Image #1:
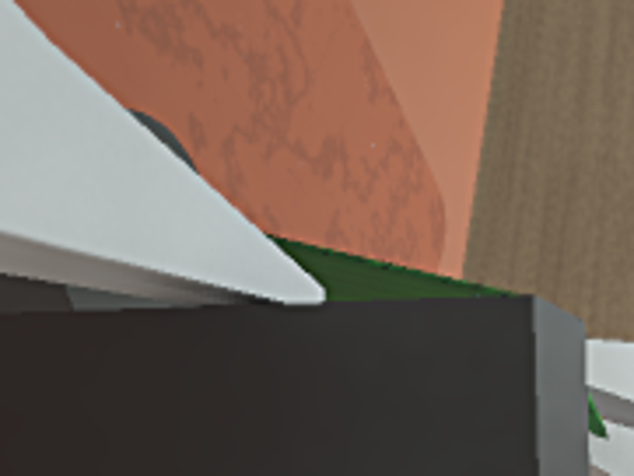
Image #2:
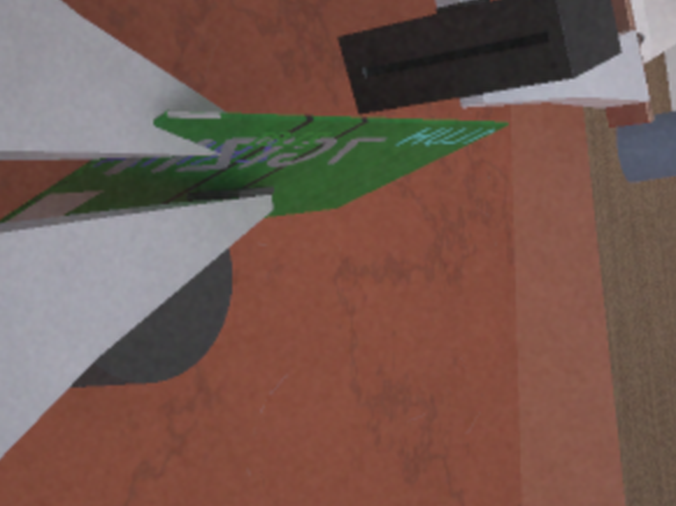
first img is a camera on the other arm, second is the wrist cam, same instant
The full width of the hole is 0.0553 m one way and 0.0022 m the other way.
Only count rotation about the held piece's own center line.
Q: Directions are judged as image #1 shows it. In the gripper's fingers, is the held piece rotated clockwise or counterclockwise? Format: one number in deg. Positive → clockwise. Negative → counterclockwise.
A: +18.7
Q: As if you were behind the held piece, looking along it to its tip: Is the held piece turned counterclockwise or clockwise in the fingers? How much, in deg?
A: 18.7 degrees counterclockwise
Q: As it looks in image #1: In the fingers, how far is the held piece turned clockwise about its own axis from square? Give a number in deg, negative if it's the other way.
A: +18.7
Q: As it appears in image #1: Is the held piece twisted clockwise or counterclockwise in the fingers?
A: Clockwise
